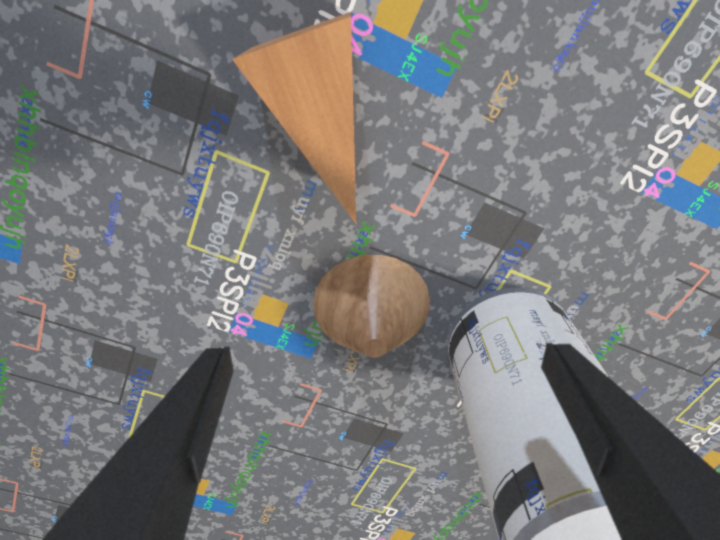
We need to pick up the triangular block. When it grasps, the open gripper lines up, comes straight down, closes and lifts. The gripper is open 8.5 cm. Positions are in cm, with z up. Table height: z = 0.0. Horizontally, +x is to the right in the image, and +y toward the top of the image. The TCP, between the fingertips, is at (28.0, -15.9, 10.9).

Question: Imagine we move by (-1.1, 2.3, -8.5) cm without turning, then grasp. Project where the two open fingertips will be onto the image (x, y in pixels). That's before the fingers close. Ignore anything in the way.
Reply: (240, 173) and (453, 172)

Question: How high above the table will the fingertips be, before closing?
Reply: 2.4 cm

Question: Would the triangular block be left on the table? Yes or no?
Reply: No
